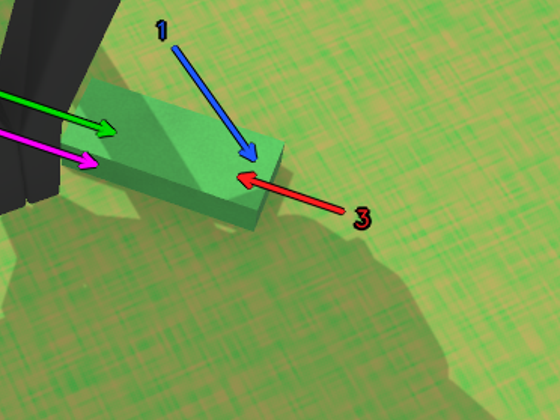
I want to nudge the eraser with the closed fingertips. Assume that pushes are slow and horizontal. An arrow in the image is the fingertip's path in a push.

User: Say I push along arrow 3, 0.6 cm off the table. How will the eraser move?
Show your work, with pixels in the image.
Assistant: The push goes from (342, 211) to (240, 176).
In the image, it goes mostly left.
The center of mass is at (171, 153).
The push's line passes through the center of mass.
Pushing left, through the center of mass, slides it with almost no turn.
Answer: It slides along with almost no turn.
